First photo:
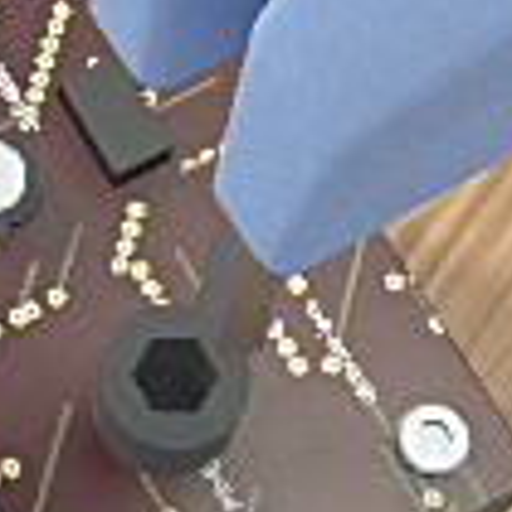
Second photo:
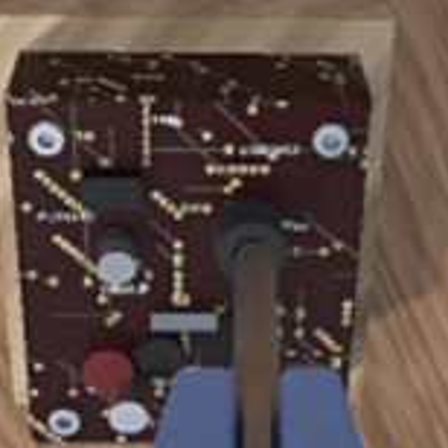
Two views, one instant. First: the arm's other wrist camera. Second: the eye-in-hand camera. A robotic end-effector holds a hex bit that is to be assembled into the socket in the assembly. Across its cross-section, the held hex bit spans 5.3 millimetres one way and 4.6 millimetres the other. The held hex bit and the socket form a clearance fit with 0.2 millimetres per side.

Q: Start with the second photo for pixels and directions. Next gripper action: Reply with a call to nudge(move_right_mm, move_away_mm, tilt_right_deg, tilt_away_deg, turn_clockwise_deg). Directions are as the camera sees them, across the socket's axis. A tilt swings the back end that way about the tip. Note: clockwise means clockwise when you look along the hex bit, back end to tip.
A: nudge(-0.5, 3.5, 2, 1, 1)
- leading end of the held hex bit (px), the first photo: (233, 322)
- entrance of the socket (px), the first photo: (174, 374)
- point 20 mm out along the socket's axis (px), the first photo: (205, 275)
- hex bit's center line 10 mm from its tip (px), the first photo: (249, 263)
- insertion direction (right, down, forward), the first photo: [-0.01, 0.40, 0.92]
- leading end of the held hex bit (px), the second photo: (255, 254)
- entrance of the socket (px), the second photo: (251, 254)
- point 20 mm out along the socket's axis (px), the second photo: (258, 334)
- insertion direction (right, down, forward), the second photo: [-0.04, -0.53, 0.85]
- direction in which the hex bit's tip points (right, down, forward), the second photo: [0.00, -0.52, 0.86]
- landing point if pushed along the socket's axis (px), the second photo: (253, 232)
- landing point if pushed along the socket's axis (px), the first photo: (222, 350)
